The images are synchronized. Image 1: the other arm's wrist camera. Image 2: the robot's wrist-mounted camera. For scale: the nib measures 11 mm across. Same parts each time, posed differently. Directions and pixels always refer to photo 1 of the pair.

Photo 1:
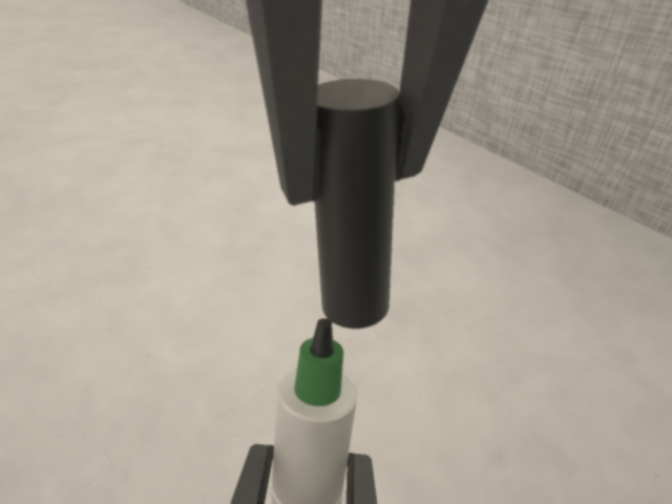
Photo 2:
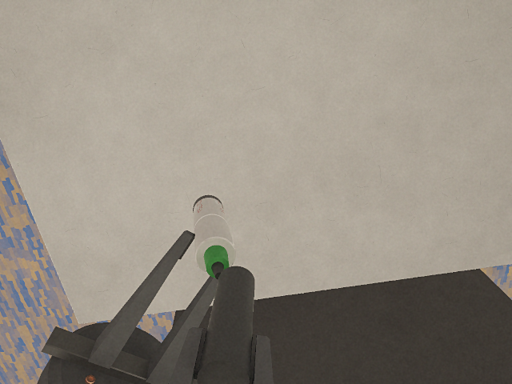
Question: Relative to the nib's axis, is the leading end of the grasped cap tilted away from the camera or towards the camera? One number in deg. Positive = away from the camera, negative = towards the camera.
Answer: 12

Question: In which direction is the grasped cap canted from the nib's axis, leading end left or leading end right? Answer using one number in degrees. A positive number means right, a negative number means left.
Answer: 7

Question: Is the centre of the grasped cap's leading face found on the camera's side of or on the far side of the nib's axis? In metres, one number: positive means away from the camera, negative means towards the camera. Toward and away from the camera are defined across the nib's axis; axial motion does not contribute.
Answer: 0.0029

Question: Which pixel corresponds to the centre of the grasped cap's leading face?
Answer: [355, 305]

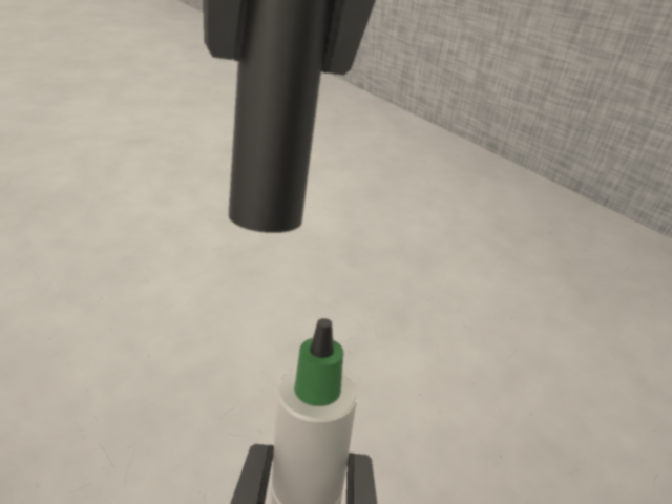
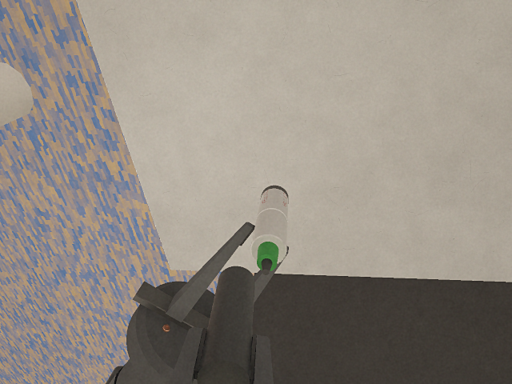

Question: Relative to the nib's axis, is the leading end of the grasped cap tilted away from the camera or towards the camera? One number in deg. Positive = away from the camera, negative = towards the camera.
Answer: -3

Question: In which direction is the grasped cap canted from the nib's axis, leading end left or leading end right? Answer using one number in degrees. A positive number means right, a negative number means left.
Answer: -3

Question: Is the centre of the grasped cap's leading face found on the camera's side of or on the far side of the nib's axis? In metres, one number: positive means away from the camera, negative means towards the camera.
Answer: 0.0038

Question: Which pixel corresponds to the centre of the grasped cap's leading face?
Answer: [265, 219]

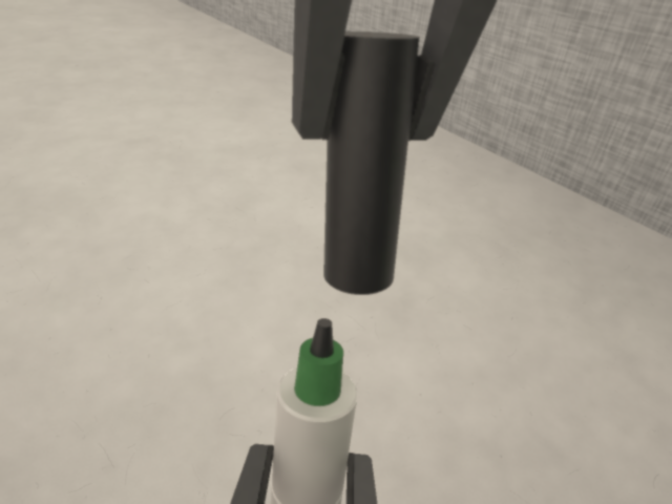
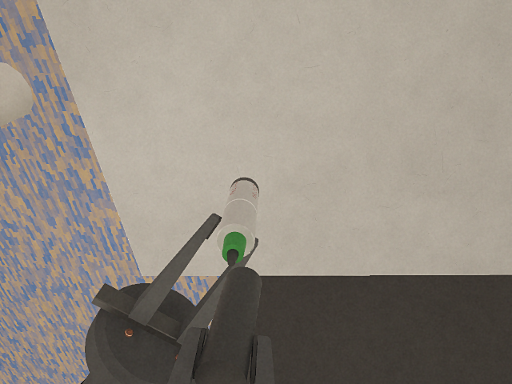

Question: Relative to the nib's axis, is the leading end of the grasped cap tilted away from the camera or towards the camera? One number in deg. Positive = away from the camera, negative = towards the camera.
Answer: 2

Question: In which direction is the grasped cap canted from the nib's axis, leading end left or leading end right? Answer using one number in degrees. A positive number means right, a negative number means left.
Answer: 3

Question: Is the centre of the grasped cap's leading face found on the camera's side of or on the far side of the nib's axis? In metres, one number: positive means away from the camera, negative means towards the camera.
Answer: 0.0021

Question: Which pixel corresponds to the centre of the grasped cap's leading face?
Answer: [358, 276]

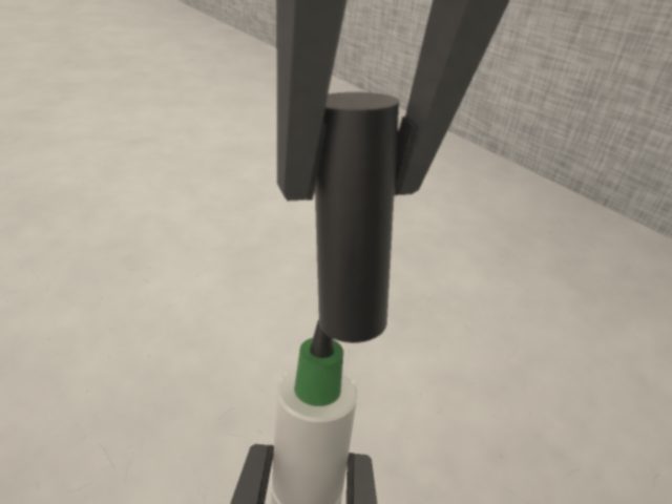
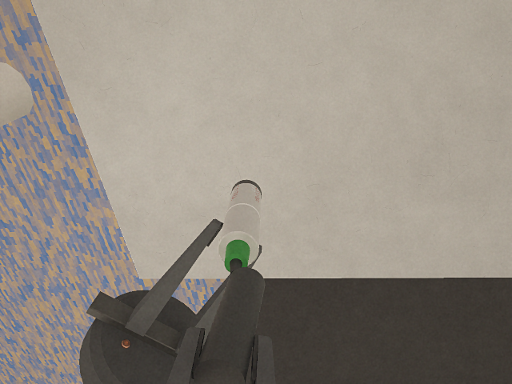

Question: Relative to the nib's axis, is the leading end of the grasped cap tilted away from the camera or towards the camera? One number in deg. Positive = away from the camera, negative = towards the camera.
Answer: 3

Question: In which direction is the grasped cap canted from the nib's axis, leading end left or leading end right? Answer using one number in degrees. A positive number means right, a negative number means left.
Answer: 6

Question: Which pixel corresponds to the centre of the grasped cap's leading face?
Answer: [353, 321]

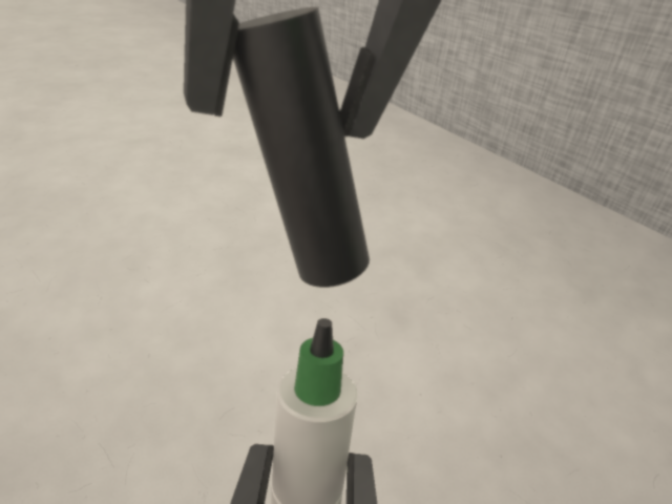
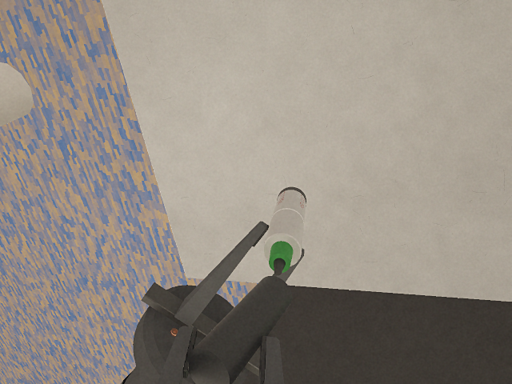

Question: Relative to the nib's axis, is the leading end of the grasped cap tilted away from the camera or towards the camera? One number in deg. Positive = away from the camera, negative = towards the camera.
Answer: 7

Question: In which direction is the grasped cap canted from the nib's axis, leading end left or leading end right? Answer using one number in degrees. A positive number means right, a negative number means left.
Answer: 17

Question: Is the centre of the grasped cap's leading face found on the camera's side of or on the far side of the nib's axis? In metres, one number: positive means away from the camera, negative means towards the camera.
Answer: -0.0002

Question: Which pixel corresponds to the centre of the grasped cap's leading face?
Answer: [334, 265]

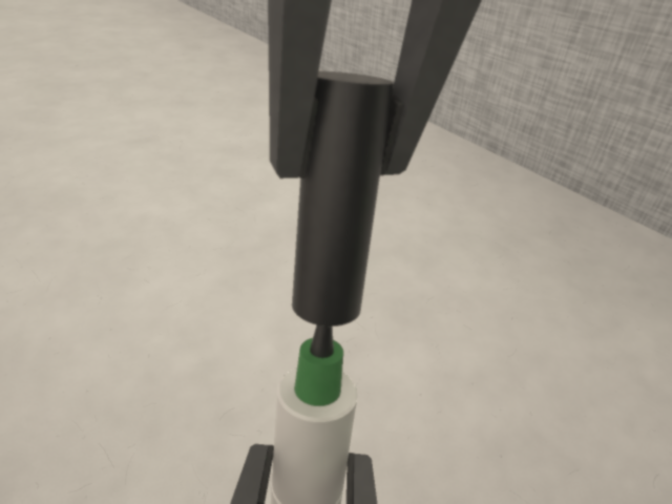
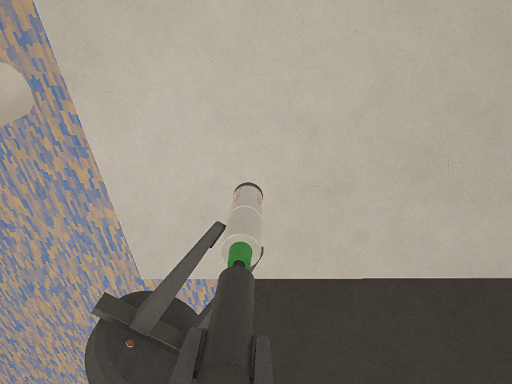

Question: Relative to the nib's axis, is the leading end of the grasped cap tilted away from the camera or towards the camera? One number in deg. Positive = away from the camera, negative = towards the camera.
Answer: 0

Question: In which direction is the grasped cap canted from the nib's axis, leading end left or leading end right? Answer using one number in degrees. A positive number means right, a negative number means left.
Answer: 0

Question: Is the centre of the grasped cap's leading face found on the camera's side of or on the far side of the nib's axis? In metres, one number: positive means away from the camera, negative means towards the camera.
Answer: 0.0000

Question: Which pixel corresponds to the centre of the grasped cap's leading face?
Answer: [326, 307]
